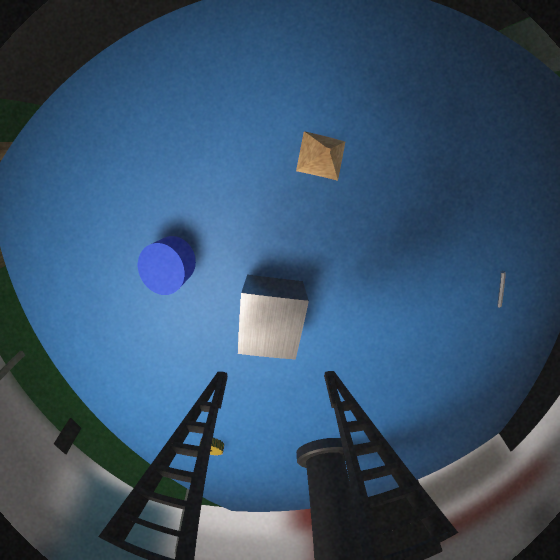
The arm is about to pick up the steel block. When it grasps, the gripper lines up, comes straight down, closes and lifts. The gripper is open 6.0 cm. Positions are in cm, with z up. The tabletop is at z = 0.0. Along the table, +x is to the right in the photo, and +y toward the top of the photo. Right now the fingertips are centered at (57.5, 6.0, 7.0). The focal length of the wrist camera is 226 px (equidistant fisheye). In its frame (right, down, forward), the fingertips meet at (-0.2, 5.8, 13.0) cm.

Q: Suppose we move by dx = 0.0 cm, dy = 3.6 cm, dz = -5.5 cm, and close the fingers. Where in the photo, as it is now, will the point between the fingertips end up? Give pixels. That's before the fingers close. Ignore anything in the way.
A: (275, 286)

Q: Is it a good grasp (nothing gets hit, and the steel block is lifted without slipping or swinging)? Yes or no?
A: No

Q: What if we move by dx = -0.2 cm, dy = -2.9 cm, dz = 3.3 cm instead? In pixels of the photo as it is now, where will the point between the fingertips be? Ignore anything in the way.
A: (273, 444)

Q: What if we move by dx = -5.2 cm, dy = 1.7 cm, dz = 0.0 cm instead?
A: (187, 351)

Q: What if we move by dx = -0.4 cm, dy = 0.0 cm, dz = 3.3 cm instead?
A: (268, 419)

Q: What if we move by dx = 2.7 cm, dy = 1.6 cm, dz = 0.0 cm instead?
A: (322, 354)
